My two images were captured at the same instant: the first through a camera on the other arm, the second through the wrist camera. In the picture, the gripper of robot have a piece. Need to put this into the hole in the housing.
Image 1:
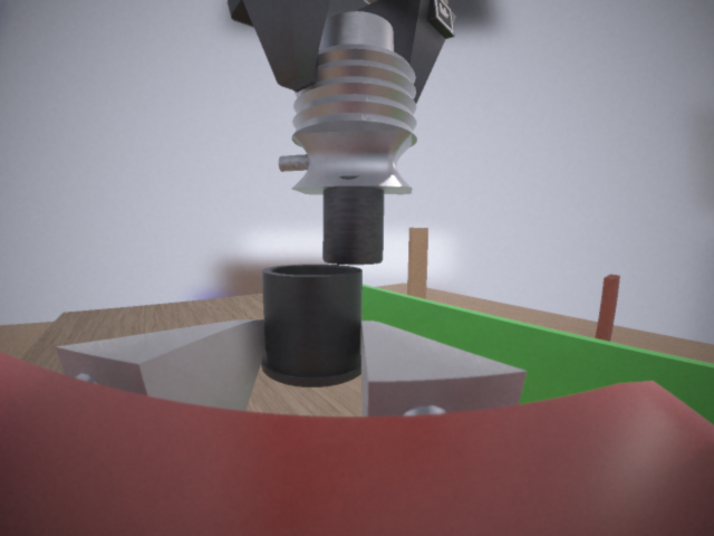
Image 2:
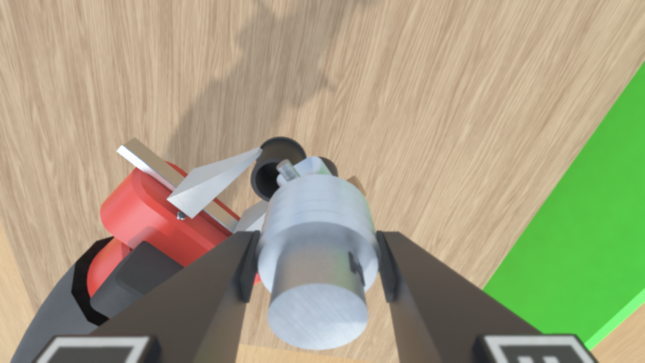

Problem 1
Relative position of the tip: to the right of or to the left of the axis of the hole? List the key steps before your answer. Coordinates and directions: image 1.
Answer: Tip at [352, 261], hole at [312, 269]
Gap along the axis ≈ 0.2 mm
Pushed straight in, it lands at [352, 262]
Its miss has a component of 40.4 px to the right
Scale that way ≈ 3.58 px/mm
Offset = 40.4 / 3.58 = 11.3 mm
So: right
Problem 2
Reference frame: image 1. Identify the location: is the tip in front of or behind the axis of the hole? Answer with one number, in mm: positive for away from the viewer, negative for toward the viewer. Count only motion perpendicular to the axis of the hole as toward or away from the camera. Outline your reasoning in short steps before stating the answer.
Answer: Image 1: tip at [352, 261], hole at [312, 269]
Image 2: tip at [318, 173], hole at [276, 182]
Let g be the gap along the axis, d the offset away from image 1's camera, and s the offset to the right in image 1
s ≈ 11.3 mm
In image 1 it looks 2.2 mm out along the axis: 0.99 g + 0.12 d - 0.01 s = 2.2
In image 2 it looks -8.9 mm out along the axis: 0.5 g - 0.76 d + 0.41 s = -8.9
Solving: g = 0.2 mm, d = 17.9 mm
So: 17.9
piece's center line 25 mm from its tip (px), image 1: [353, 180]
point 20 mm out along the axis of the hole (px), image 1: [312, 189]
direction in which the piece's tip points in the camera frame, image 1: [-0.01, 0.99, 0.12]
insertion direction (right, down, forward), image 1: [-0.01, 0.99, 0.12]
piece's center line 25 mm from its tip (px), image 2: [318, 201]
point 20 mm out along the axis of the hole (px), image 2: [270, 204]
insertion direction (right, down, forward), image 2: [-0.01, -0.48, 0.87]
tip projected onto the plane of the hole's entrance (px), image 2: [318, 173]
